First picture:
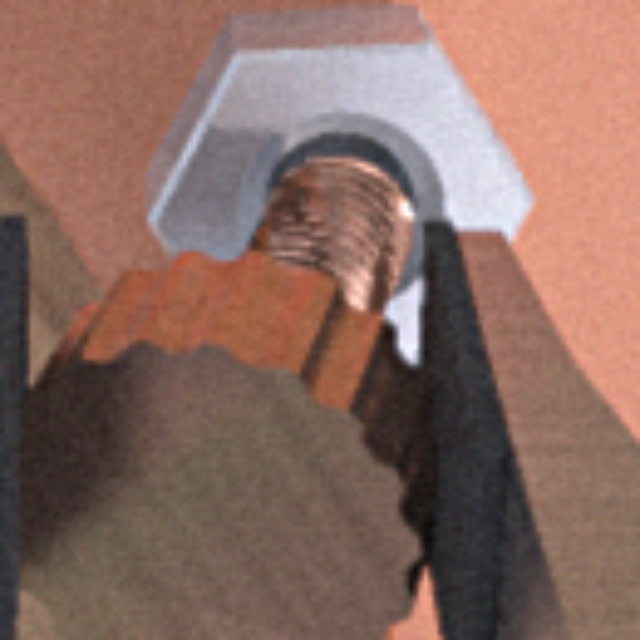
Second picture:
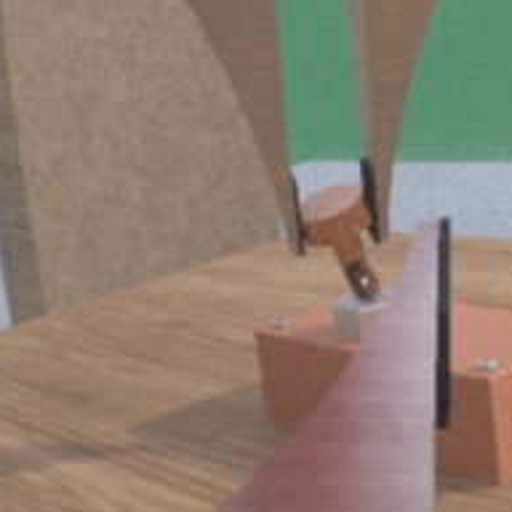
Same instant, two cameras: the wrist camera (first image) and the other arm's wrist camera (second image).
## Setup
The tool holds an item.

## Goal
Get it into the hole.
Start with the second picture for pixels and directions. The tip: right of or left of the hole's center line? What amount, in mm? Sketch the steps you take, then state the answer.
Tip at x=368, y=293, hole at x=369, y=298
Gap along the axis ≈ 1.4 mm
Pushed straight in, it lands at x=368, y=298
Its miss has a component of 0.3 px left
Scale that way ≈ 3.71 px/mm
Offset = 0.3 / 3.71 = 0.1 mm
Answer: Left, 0.1 mm
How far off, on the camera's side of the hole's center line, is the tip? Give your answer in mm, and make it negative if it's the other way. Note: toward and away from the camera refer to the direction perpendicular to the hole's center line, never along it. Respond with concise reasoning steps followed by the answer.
The second picture: tip at x=368, y=293, hole at x=369, y=298
The first picture: tip at x=342, y=219, hole at x=341, y=213
Let g be the gap along the axis, d the offset away from the second picture's camera, and s the offset to the right in the second picture
s ≈ -0.1 mm
In the second picture it looks 1.4 mm out along the axis: 0.96 g + 0.26 d = 1.4
In the first picture it looks 0.3 mm out along the axis: 0.3 g - 0.87 d + 0.39 s = 0.3
Solving: g = 1.4 mm, d = 0.1 mm
Answer: -0.1
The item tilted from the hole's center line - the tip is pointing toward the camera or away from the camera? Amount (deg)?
Away, 14°
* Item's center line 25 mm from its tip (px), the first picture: x=225, y=480
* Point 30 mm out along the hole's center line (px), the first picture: x=396, y=423
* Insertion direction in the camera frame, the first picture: [-0.01, -0.18, 0.98]
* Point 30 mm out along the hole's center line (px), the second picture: x=355, y=189
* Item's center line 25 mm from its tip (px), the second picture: x=334, y=215
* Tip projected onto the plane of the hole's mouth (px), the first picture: x=340, y=211
